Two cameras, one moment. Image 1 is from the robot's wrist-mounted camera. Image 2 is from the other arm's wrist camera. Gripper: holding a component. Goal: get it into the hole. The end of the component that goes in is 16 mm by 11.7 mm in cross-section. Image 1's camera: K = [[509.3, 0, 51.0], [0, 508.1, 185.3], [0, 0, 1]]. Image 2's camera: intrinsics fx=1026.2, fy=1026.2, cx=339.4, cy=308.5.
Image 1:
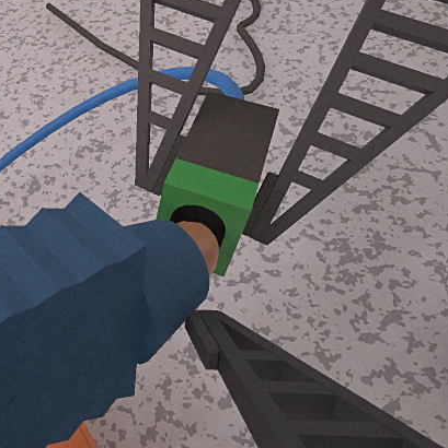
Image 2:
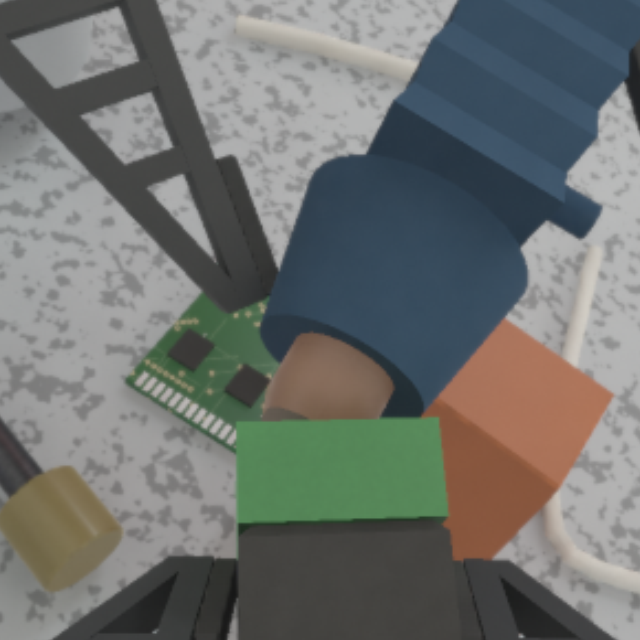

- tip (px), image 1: (201, 247)
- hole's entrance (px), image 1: (195, 232)
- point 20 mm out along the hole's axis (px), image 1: (170, 298)
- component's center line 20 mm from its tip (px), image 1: (133, 285)
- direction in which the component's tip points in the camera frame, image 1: [0.84, -0.35, 0.43]
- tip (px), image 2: (303, 436)
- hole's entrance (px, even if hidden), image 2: (328, 457)
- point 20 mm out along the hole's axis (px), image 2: (318, 283)
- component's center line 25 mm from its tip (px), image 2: (407, 251)
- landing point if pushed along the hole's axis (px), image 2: (304, 461)
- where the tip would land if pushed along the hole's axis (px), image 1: (204, 239)
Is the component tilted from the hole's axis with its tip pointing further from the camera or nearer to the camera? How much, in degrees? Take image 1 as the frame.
further, 1.5°
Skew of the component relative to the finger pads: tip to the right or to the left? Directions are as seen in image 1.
right
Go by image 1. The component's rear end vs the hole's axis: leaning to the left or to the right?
left
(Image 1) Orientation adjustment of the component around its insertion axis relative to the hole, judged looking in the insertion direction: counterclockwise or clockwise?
clockwise
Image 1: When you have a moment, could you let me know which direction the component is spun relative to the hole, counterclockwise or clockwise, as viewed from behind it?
Counterclockwise
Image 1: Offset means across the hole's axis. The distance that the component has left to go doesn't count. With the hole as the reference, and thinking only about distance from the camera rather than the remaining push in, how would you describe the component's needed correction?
Closer to the camera
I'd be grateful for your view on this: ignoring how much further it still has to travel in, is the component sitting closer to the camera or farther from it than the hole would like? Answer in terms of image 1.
farther
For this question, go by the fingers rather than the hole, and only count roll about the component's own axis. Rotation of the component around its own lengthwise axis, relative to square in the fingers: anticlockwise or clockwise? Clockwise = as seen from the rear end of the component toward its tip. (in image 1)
anticlockwise
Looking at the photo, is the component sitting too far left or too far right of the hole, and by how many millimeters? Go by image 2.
Too far left, 2 mm
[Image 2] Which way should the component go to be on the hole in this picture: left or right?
right
